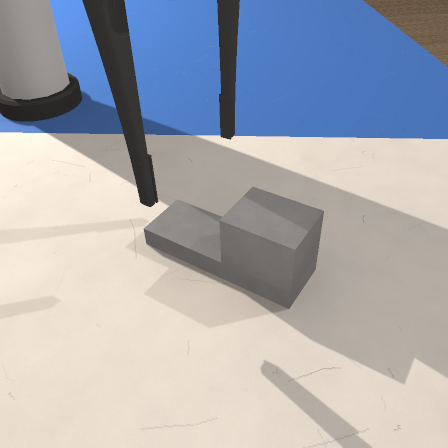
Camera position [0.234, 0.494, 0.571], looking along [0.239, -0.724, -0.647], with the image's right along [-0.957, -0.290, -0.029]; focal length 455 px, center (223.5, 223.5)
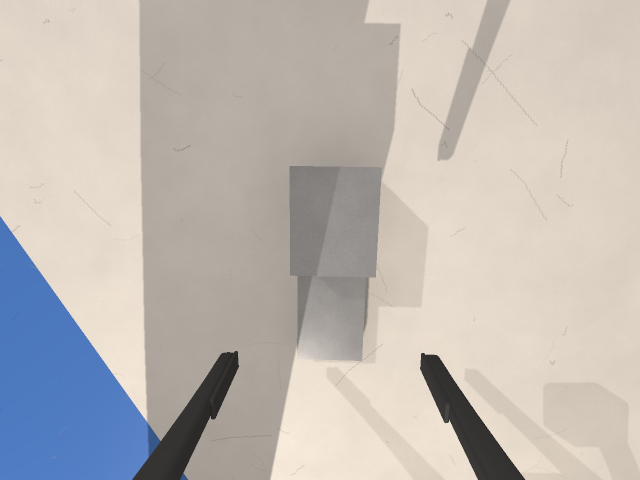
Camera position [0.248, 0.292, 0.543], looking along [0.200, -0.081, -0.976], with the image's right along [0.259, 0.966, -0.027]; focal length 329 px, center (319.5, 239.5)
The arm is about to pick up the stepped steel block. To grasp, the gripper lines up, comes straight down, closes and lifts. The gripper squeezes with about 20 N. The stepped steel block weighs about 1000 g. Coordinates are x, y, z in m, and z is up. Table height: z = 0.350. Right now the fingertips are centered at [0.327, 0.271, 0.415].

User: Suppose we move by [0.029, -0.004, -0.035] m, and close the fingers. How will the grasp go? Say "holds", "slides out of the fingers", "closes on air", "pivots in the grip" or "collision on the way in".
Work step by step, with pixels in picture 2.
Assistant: Open fingertips: [264, 369] and [406, 371]
Their height above the table: 0.030 m
Way in: clear.
Between the pads: nothing. They close 0.015 m short of it.
Answer: closes on air

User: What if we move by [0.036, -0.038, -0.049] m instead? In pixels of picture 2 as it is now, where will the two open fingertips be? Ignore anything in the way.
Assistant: [220, 378] and [349, 380]

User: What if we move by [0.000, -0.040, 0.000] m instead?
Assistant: [153, 378] and [330, 380]

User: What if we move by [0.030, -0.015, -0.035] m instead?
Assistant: [246, 375] and [387, 377]

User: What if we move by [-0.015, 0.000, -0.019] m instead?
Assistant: [239, 310] and [403, 311]

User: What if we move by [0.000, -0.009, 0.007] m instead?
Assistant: [212, 372] and [402, 375]

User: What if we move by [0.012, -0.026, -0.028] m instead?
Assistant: [214, 359] and [362, 361]

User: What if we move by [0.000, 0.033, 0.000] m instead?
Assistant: [311, 342] and [498, 343]
